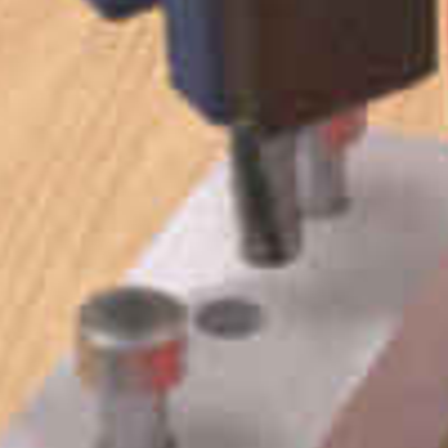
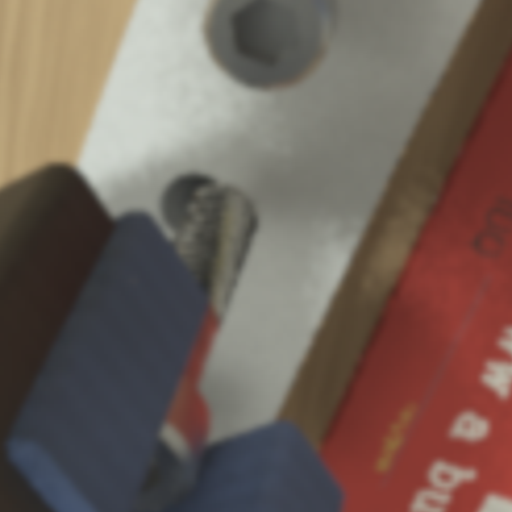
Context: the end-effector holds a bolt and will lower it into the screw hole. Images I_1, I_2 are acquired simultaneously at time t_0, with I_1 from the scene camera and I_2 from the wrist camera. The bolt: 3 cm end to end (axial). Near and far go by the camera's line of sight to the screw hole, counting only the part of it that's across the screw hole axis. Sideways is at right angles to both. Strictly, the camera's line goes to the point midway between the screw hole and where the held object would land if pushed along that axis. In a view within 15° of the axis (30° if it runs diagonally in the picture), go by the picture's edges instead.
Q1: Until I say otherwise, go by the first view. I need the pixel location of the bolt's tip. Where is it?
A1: [269, 250]
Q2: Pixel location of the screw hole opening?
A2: [229, 318]
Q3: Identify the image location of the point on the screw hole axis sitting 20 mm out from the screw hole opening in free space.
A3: [226, 110]
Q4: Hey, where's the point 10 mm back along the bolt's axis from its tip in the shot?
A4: [263, 154]
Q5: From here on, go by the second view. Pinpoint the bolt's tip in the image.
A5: [225, 212]
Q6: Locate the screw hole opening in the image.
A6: [196, 208]
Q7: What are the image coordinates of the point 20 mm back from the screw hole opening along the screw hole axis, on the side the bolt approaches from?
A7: [143, 321]
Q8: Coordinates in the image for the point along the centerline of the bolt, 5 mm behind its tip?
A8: [211, 245]
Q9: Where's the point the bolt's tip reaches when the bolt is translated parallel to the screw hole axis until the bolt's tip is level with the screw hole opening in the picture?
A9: [236, 186]
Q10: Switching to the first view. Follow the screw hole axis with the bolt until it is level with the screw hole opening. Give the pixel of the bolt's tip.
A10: [270, 304]
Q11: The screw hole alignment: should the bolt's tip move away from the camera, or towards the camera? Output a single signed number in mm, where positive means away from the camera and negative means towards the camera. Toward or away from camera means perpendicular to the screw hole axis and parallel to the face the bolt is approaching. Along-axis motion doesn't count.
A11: -2.2
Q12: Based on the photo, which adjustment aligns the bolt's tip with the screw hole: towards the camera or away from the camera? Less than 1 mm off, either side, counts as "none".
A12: towards
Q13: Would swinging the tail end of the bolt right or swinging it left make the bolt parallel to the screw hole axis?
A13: right
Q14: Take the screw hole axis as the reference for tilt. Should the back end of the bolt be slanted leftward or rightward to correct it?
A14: It should be slanted rightward.
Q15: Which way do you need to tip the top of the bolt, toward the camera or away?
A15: away
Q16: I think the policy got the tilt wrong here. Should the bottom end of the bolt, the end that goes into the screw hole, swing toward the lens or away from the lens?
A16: toward
